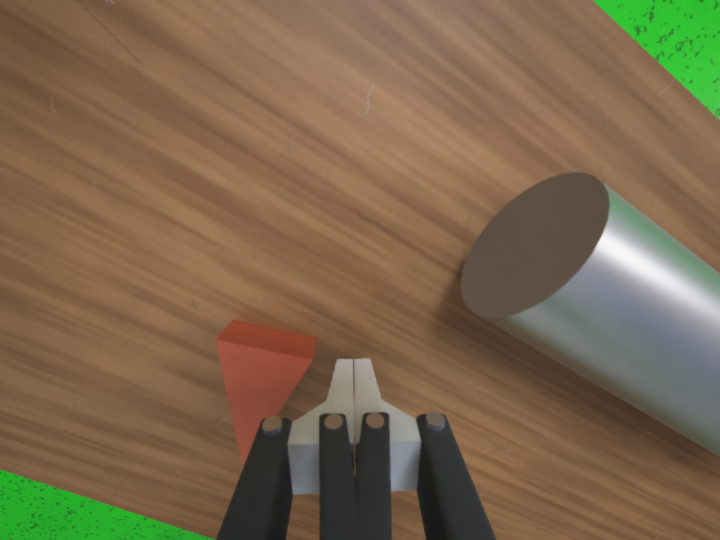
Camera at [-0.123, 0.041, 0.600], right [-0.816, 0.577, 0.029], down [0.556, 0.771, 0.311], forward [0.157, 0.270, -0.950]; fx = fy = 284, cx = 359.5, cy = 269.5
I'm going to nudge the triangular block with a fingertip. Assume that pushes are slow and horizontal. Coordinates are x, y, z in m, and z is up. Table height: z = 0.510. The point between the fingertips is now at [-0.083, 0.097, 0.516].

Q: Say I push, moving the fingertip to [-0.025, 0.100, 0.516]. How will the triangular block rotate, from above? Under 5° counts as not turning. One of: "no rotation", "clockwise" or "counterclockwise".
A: clockwise

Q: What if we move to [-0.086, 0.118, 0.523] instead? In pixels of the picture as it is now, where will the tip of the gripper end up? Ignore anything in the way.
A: [393, 427]

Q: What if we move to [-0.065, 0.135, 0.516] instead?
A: [371, 463]

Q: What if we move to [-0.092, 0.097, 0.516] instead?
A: [373, 366]
